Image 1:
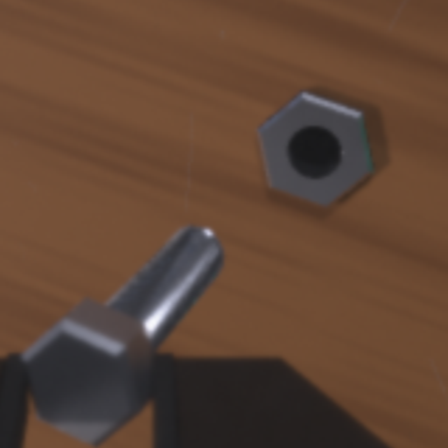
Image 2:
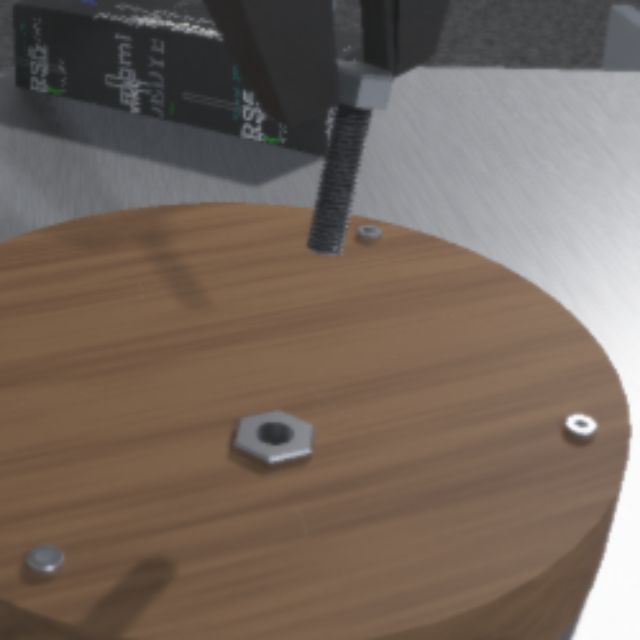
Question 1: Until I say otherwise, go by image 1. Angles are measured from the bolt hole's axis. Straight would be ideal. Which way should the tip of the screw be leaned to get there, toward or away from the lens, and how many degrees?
Away from the lens, 3°
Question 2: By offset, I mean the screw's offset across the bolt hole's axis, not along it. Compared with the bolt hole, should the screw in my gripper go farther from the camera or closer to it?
It should go closer to the camera.
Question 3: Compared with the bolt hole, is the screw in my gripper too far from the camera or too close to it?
It's too far from the camera.
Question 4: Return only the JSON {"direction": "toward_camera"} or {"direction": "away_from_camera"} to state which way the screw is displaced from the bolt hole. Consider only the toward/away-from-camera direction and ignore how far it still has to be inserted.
{"direction": "away_from_camera"}
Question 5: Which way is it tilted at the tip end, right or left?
right
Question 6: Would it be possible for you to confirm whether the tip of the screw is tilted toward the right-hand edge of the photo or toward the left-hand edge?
It is tilted toward the right-hand edge.
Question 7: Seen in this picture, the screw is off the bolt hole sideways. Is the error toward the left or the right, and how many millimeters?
Toward the left, 7.7 mm
